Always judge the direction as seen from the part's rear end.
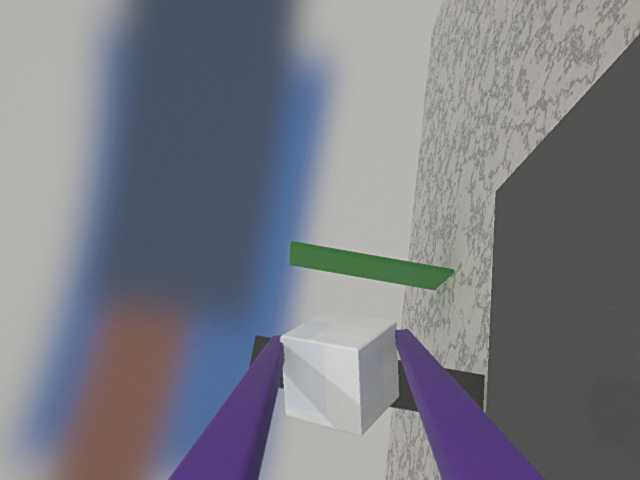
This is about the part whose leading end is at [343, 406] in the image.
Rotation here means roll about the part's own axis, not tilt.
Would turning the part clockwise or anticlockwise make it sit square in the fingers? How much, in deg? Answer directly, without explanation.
30.8° anticlockwise
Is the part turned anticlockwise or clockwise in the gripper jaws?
Clockwise
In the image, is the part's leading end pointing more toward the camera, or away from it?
Away
